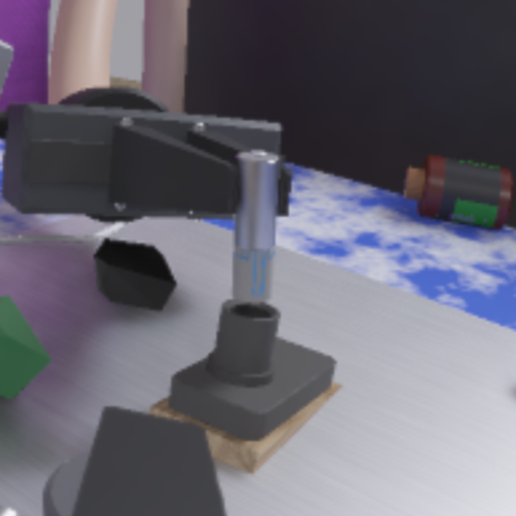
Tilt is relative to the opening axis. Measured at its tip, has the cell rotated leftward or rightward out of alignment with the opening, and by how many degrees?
Rightward, 6.3°
